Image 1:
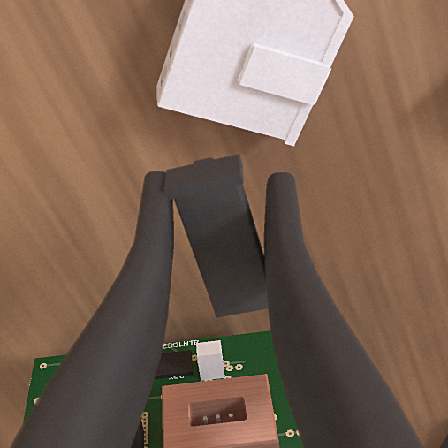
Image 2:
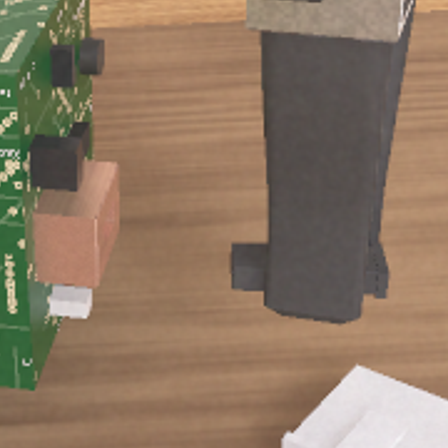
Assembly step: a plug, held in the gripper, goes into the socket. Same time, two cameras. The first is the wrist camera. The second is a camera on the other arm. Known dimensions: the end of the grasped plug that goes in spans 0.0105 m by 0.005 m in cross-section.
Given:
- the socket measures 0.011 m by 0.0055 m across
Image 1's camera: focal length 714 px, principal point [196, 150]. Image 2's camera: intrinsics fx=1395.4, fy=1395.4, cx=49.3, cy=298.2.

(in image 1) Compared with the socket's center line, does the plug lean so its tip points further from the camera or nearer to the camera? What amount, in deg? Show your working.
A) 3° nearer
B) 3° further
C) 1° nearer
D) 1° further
Tip at [245, 303]
20 mm back along its center line: [216, 213]
If it were straight, that would be at [236, 212]
The difference has a component of 2.0 px further from the camera
At about 3.79 px/mm, that's 2.0 / 3.79 = 0.5 mm
Its tail end leans asin(0.5 / 20) = 1° that way, so its tip points nearer to the camera
Final answer: C
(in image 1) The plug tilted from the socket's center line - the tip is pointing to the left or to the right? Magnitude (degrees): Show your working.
Tip at [245, 303]
20 mm back along its center line: [216, 213]
If it were straight, that would be at [236, 212]
The difference has a component of 20.5 px to the left
At about 6.25 px/mm, that's 20.5 / 6.25 = 3.3 mm
Its tail end leans asin(3.3 / 20) = 9° that way, so its tip points to the right
Final answer: Right, 9°
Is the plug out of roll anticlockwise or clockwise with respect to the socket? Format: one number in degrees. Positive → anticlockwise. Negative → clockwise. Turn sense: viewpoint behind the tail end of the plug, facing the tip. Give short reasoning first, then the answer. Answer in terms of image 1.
Across its tip, its midline runs from [216, 308] to [275, 298]
Matched to the socket, that would run from [216, 310] to [274, 296]
So it's rolled about 5° clockwise
Final answer: -5
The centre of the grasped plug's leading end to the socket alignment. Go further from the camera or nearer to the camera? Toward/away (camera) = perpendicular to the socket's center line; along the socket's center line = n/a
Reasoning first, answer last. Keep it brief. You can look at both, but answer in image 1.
Image 1: tip at [245, 303], socket at [217, 411]
Image 2: tip at [231, 265], socket at [108, 224]
Let g be the gap along the axis, d the offset away from image 1's camera, and s the offset to the right in image 1
s ≈ 7.5 mm
In image 1 it looks 16.8 mm out along the axis: 0.62 g + 0.79 d - 0.03 s = 16.8
In image 2 it looks 23.9 mm out along the axis: 0.98 g + 0.1 d - 0.15 s = 23.9
Solving: g = 25.4 mm, d = 1.6 mm
Final answer: Nearer
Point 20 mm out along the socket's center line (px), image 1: [206, 337]
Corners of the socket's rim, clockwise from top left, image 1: [188, 402], [244, 396], [247, 420], [189, 426]
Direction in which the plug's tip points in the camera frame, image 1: [0.27, 0.83, 0.50]
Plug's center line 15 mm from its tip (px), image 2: [311, 268]
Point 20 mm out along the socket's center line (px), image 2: [209, 234]
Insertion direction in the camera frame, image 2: [-0.97, -0.10, 0.22]
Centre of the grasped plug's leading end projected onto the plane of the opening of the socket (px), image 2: [101, 252]
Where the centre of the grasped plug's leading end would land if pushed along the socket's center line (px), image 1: [254, 399]
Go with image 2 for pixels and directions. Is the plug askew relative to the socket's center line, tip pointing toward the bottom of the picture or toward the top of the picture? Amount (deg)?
Down, 4°
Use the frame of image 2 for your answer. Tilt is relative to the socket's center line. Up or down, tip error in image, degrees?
Down 4°
